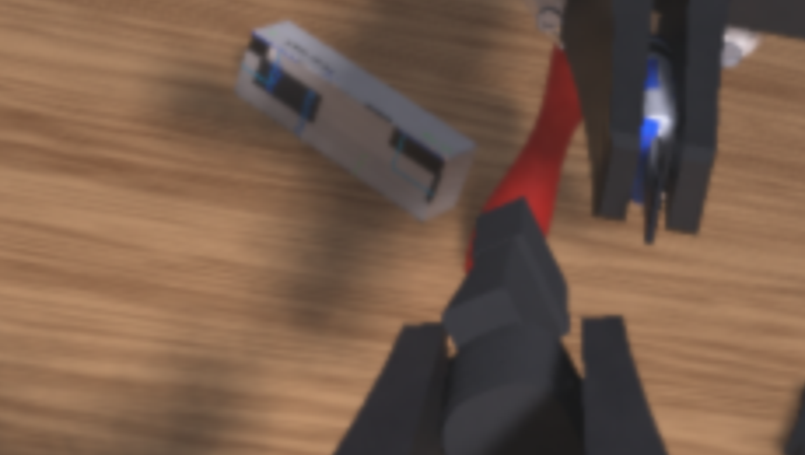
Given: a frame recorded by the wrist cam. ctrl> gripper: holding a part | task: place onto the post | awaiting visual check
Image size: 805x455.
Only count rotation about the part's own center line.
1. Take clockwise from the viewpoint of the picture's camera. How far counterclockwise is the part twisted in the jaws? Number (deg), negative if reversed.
22

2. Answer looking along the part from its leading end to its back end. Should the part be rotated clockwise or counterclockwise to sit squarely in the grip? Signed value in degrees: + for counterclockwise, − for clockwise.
22

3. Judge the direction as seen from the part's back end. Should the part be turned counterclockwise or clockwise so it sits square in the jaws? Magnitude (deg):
clockwise, 22 degrees
